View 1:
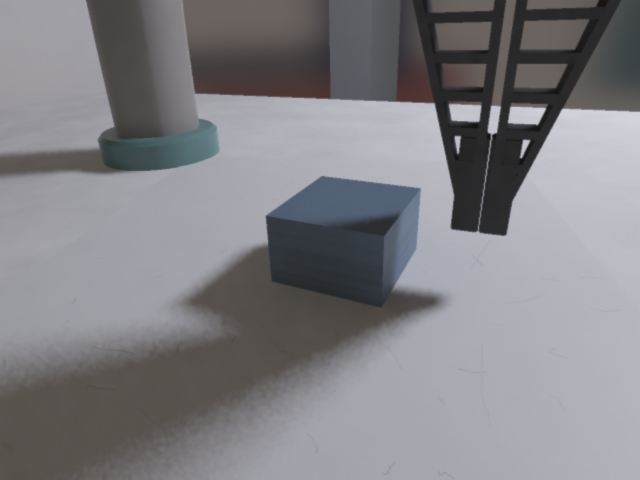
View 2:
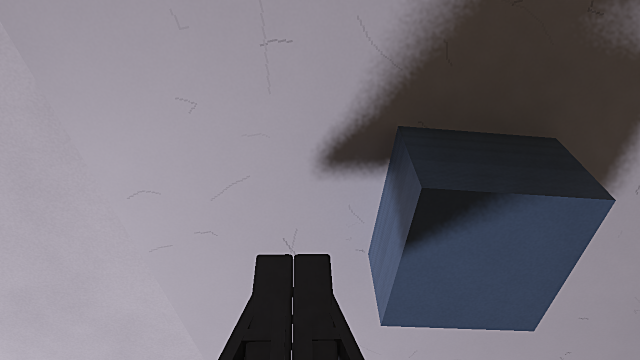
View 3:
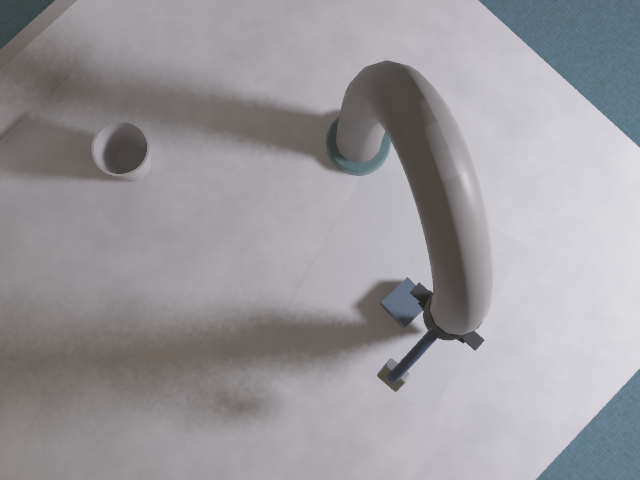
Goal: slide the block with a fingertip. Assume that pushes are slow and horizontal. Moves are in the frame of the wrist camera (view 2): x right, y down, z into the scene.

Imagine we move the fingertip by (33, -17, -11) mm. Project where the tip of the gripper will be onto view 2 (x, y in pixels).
(423, 203)

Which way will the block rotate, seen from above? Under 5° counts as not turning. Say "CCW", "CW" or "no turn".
CW

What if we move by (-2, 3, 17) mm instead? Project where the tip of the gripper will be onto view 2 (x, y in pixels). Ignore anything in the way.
(290, 261)

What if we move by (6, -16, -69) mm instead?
(312, 235)

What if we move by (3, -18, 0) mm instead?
(303, 197)
